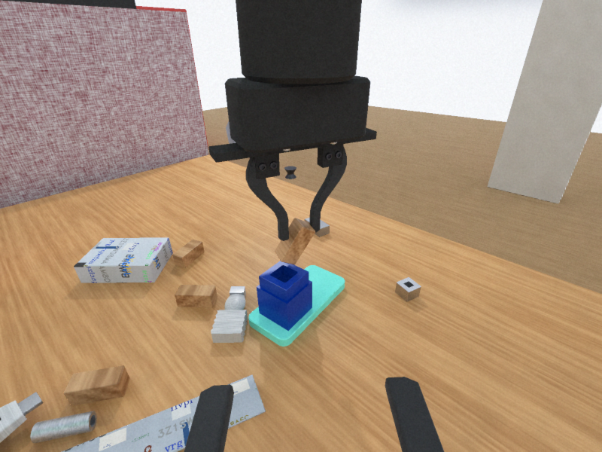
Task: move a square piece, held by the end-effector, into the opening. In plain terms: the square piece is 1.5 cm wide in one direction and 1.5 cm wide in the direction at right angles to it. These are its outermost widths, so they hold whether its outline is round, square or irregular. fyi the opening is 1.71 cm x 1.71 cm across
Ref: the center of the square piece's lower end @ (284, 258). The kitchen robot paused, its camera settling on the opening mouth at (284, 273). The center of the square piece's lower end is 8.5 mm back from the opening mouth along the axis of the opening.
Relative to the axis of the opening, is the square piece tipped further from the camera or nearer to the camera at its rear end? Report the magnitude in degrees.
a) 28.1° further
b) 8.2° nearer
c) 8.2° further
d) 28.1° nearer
c
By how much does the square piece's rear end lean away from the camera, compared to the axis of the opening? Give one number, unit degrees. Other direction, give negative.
8.2
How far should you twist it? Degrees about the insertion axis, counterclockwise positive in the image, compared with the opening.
+25.9
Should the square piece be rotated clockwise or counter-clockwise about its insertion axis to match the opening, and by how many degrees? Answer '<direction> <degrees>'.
counter-clockwise 25.9
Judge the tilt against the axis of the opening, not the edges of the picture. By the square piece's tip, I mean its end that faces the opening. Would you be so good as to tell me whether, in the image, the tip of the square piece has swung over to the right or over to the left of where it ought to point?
It has swung 31.5° over to the left.
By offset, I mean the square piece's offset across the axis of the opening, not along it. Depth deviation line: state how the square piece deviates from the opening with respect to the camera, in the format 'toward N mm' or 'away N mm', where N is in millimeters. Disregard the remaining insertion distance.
away 9.1 mm
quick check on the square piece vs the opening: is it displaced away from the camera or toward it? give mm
away from the camera, 9.1 mm
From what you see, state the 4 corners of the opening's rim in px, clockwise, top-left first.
(269, 274), (282, 264), (298, 272), (285, 283)
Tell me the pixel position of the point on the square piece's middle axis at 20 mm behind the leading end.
(296, 238)
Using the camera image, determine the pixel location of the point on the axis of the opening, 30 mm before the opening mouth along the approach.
(282, 242)
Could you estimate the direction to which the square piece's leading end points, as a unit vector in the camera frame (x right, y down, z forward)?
[-0.50, 0.82, 0.28]
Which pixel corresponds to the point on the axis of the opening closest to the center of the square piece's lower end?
(283, 265)
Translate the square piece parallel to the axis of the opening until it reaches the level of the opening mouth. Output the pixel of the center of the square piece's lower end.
(284, 266)
